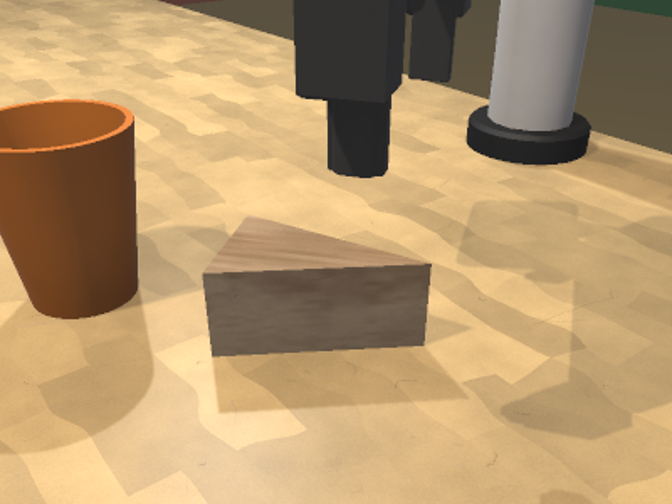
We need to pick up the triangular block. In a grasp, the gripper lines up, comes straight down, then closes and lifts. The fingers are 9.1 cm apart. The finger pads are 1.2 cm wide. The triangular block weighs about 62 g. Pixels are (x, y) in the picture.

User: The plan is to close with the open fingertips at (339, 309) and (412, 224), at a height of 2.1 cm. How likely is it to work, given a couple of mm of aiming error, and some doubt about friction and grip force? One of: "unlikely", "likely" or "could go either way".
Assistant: could go either way
